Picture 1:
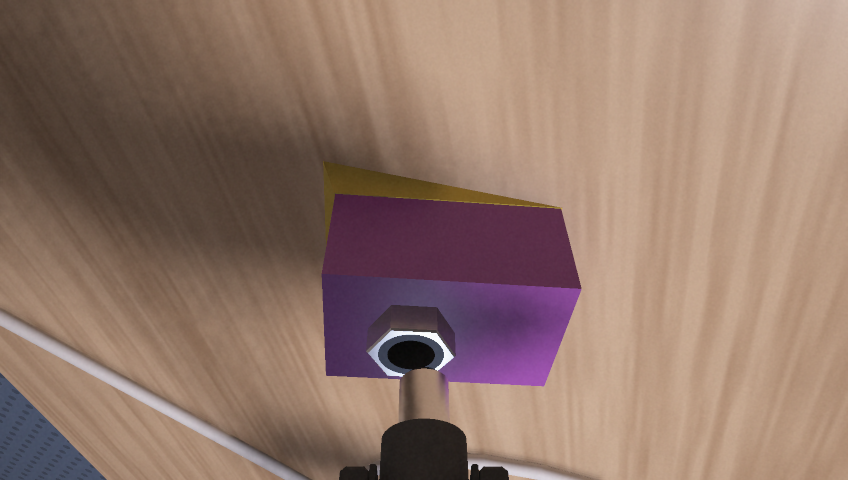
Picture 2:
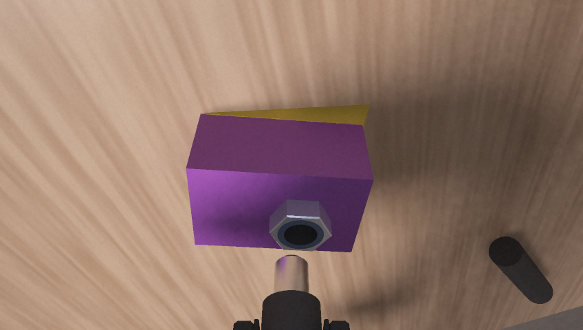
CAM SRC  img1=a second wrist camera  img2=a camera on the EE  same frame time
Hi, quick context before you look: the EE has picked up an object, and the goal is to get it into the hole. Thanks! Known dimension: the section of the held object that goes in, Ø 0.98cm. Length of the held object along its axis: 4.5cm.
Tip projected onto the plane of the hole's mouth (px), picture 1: (424, 346)
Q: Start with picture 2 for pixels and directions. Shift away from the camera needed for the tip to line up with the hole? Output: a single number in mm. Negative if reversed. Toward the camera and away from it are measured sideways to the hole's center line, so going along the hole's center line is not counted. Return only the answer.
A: -2.8
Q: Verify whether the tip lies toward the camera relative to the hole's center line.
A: No
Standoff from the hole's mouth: 7.4 mm
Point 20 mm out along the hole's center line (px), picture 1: (409, 441)
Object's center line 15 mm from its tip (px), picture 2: (291, 308)
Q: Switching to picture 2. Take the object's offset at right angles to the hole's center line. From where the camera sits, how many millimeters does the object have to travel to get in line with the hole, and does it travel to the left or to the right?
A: 2.8 mm, to the right
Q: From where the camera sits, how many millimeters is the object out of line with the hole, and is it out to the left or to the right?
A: 2.8 mm, to the left
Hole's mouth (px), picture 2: (300, 235)
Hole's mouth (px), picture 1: (411, 355)
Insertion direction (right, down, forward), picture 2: [0.00, -0.68, 0.73]
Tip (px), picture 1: (424, 376)
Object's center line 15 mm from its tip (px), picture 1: (424, 446)
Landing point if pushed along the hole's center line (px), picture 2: (291, 240)
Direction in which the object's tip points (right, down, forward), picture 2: [0.00, -0.68, 0.73]
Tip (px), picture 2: (291, 261)
